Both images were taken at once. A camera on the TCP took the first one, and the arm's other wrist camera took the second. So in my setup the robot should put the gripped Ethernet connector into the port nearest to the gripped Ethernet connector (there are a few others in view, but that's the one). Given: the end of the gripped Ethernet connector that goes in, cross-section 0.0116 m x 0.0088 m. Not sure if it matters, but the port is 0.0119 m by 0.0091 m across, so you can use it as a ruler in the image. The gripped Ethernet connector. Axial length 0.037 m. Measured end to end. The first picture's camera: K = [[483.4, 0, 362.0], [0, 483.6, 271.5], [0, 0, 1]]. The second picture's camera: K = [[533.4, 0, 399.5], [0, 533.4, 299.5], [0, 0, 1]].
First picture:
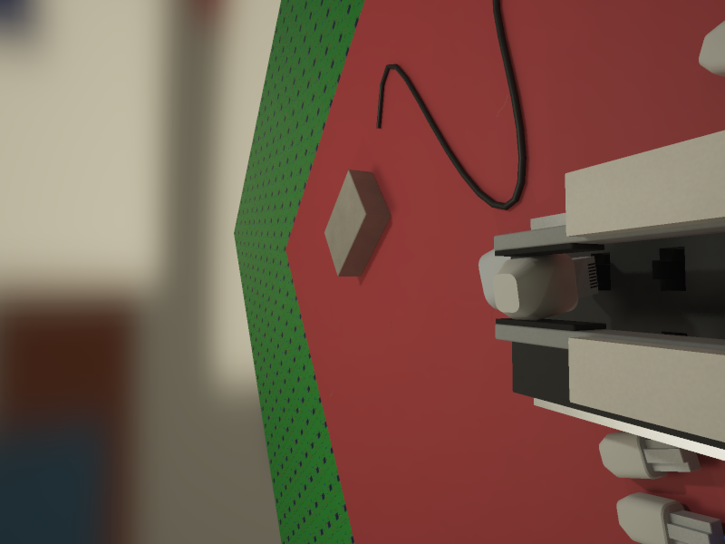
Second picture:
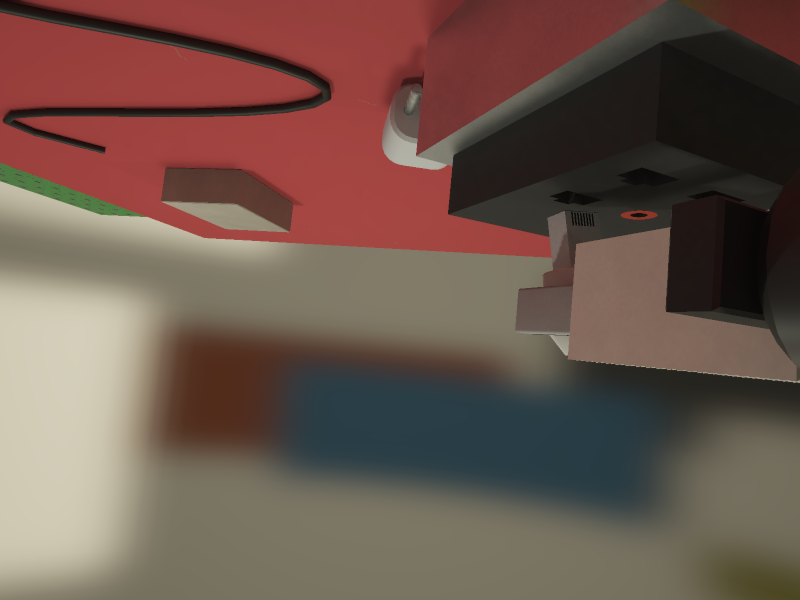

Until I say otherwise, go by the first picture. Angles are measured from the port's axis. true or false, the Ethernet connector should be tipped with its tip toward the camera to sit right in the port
true
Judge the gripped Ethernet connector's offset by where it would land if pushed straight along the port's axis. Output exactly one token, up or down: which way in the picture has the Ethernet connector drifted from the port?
down
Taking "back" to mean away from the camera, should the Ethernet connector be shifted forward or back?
forward
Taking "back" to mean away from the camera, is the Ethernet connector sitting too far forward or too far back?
too far back
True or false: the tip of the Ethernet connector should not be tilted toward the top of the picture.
True
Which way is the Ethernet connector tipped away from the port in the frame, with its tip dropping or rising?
rising
